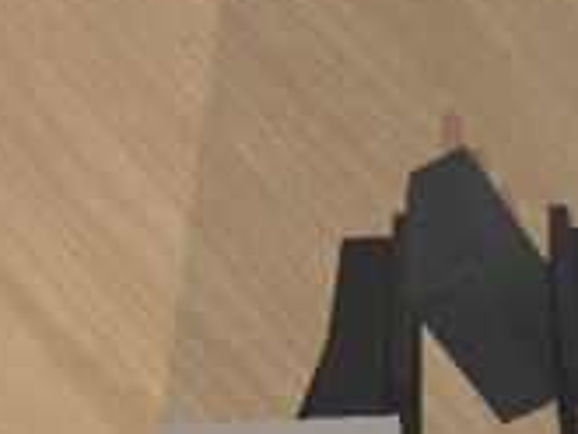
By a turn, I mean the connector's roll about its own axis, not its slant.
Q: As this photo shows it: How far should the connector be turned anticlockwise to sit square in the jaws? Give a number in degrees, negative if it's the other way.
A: -28.4
